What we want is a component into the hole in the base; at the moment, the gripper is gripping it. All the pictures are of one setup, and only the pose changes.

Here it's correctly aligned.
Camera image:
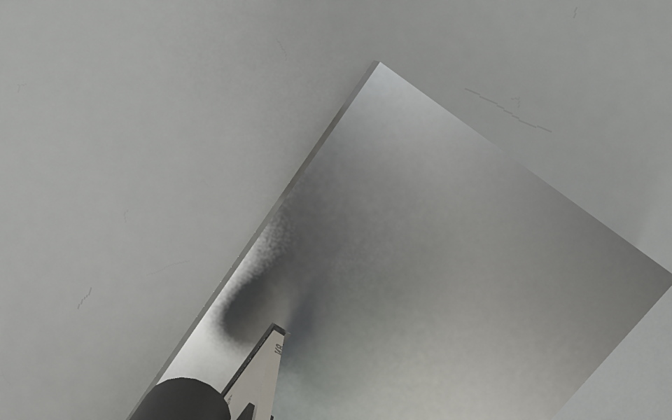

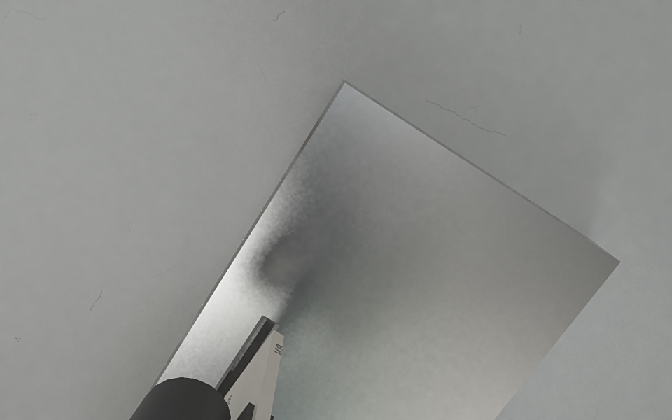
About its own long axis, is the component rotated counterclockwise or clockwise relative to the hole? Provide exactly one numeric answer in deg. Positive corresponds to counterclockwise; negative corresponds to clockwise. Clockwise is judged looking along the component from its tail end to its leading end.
-2

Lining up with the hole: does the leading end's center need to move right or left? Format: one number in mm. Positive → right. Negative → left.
-1.3
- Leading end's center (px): (240, 384)

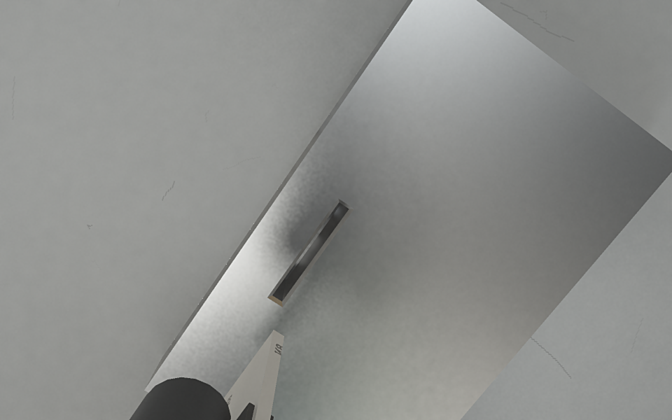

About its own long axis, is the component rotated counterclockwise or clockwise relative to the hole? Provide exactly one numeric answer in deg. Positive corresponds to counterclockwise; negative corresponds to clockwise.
0

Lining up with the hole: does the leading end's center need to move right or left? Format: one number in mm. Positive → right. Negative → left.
+7.8
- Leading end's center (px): (240, 384)
